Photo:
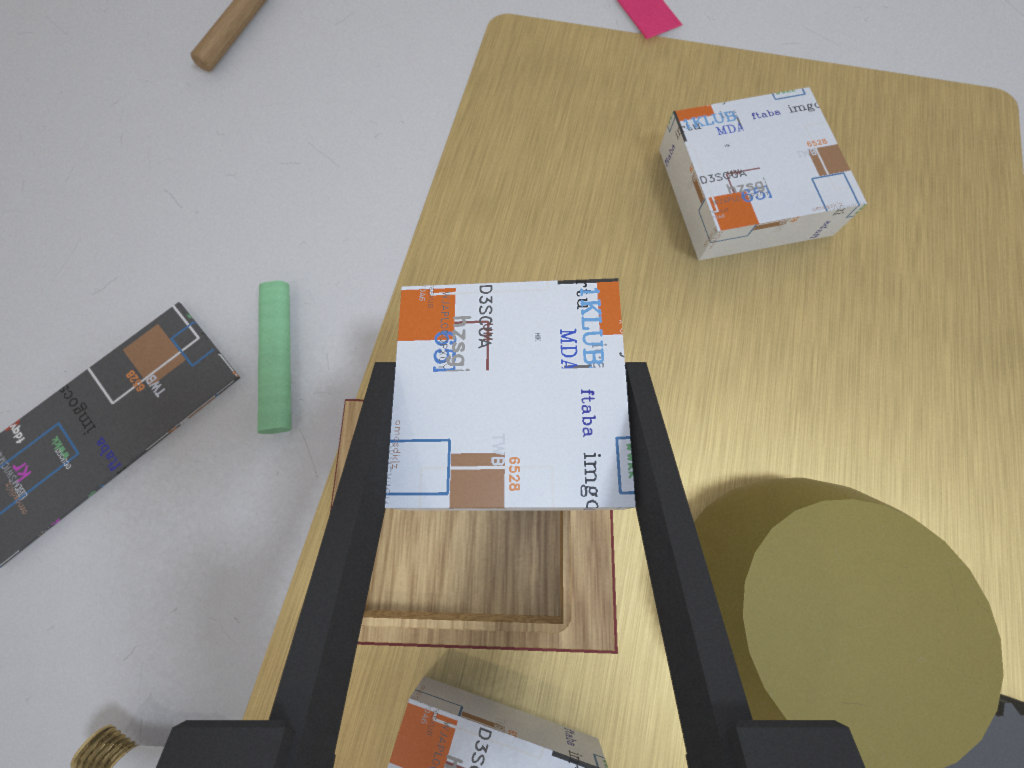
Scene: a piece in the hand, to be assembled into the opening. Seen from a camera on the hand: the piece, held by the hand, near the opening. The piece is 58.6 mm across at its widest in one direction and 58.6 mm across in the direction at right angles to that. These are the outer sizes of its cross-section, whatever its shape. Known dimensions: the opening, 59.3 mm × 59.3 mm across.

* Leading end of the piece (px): (513, 406)
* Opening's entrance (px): (463, 511)
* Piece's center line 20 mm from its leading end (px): (508, 387)
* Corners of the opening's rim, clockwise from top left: (377, 413), (562, 416), (563, 624), (354, 617)
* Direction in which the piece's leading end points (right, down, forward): [0.08, 0.30, 0.95]
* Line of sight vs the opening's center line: 7.1 degrees
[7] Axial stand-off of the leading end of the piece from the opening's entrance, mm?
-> Unclear from nearly end-on: probably 0 to 16 mm. A side view would help.
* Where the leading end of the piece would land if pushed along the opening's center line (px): (514, 416)
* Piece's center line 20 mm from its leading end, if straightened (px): (512, 387)
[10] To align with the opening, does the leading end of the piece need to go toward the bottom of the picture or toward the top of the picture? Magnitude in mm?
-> Down, 29.3 mm
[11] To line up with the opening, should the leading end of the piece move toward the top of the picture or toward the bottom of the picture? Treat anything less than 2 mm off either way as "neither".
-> Down
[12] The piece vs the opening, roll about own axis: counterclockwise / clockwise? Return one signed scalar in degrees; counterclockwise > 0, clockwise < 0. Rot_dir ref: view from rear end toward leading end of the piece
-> 1.5
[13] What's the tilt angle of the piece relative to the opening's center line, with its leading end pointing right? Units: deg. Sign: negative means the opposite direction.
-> 3.0
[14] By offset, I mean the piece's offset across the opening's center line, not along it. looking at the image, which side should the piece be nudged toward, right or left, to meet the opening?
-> left
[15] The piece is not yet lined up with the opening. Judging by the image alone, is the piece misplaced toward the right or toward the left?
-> Toward the right
